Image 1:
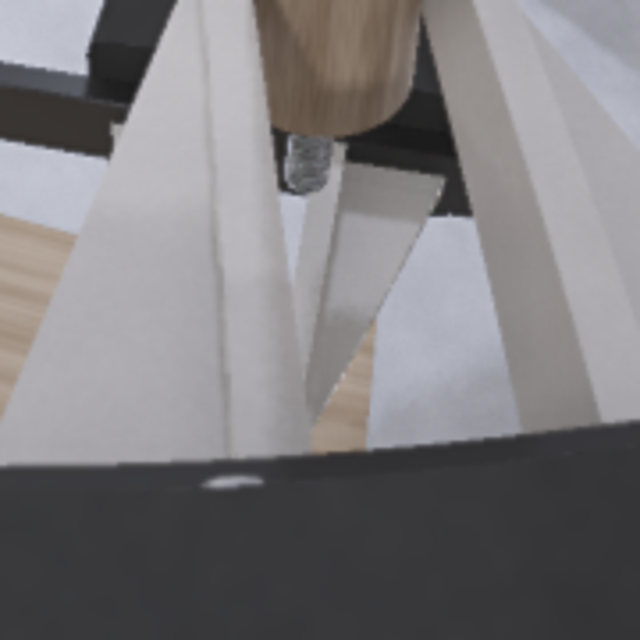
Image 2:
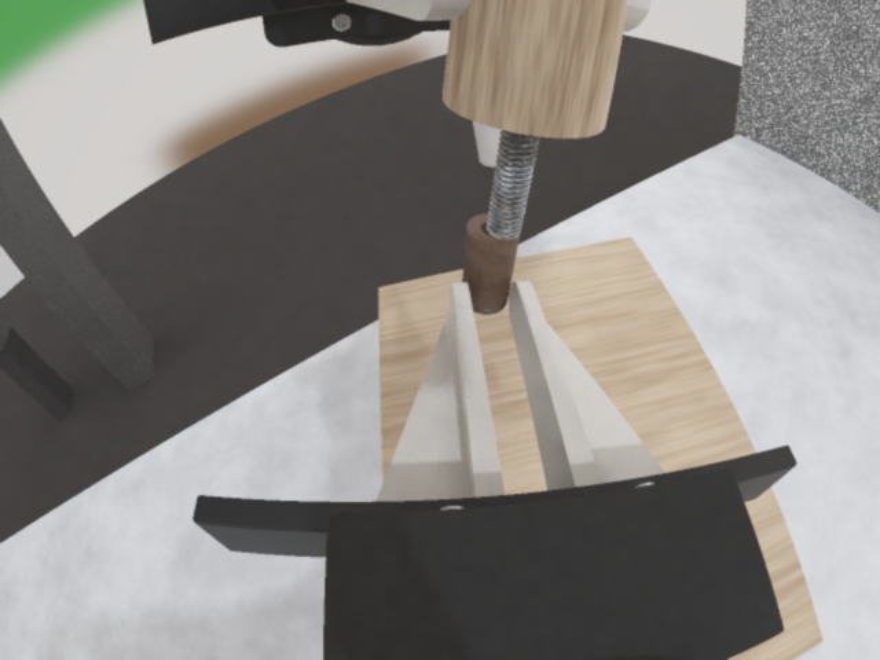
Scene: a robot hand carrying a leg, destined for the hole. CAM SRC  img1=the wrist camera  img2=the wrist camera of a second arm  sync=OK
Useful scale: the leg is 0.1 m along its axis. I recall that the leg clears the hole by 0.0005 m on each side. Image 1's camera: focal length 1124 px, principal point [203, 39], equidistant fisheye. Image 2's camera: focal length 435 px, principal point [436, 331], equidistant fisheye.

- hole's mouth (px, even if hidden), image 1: [209, 465]
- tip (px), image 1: [307, 177]
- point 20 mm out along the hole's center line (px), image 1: [214, 402]
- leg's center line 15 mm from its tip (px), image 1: [314, 105]
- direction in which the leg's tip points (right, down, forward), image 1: [0.00, 0.71, 0.71]
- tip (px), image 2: [503, 230]
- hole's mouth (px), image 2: [493, 228]
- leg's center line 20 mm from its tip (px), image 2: [522, 120]
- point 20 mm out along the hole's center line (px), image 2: [502, 161]
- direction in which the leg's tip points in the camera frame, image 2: [-0.05, 0.65, 0.76]
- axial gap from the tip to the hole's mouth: 2.4 cm
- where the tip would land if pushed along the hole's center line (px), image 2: [488, 325]
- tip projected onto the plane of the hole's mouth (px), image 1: [291, 274]
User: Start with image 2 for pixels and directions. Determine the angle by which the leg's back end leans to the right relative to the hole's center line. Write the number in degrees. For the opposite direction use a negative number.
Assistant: 1.4
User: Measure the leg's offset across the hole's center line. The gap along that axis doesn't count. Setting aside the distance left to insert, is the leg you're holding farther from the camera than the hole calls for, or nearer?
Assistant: Nearer
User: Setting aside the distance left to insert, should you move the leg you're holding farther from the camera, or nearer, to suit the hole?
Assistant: Farther
